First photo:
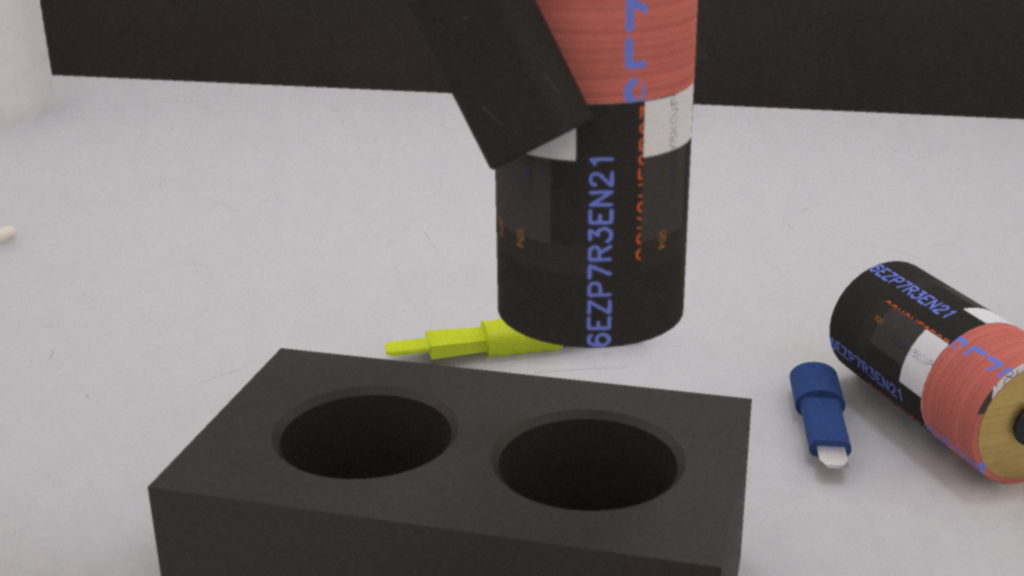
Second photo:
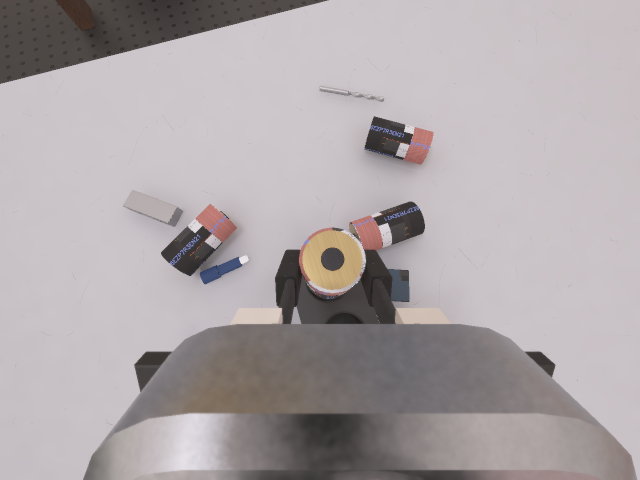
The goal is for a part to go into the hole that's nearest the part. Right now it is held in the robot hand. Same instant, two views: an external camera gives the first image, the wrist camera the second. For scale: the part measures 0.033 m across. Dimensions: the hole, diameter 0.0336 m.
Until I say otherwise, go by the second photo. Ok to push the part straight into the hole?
Yes. It's lined up and straight, so push it straight in.
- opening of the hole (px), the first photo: (587, 456)
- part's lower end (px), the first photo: (590, 308)
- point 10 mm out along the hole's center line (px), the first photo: (588, 409)
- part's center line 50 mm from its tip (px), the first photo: (593, 27)
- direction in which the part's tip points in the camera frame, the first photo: [0.01, 0.92, 0.40]
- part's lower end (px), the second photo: (328, 275)
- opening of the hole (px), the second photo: (327, 280)
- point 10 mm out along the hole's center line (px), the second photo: (327, 279)
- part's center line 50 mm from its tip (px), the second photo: (331, 263)
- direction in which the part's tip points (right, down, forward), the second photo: [0.00, 0.26, 0.97]
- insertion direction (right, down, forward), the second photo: [0.00, 0.25, 0.97]
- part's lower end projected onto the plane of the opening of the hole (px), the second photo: (327, 280)
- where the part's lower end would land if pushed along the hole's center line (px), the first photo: (588, 456)
